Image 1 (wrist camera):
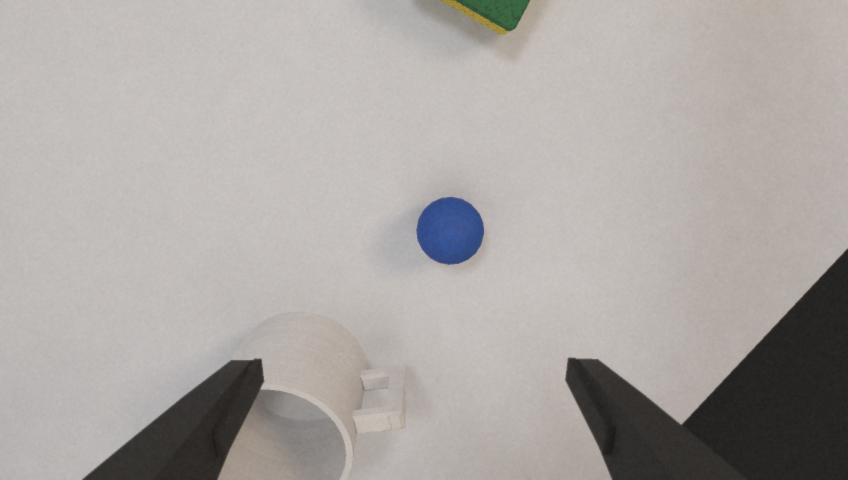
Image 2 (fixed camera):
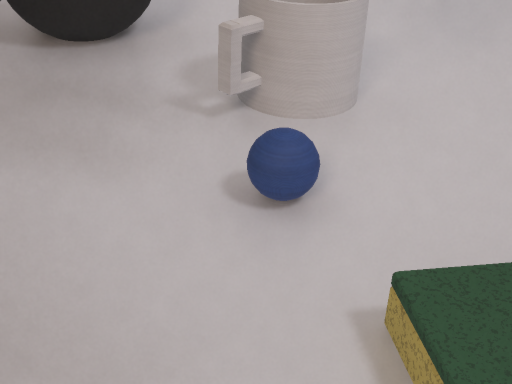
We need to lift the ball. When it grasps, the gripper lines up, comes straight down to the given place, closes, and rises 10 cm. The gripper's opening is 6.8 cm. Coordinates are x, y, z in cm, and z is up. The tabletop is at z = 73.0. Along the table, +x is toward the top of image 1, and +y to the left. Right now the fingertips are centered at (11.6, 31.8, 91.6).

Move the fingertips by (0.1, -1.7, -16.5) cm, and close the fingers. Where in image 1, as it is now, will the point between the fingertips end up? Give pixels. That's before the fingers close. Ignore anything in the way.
(447, 194)

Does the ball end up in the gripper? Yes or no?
No

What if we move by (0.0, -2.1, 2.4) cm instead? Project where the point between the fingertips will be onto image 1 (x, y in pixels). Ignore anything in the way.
(532, 445)

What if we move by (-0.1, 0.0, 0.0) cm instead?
(415, 373)
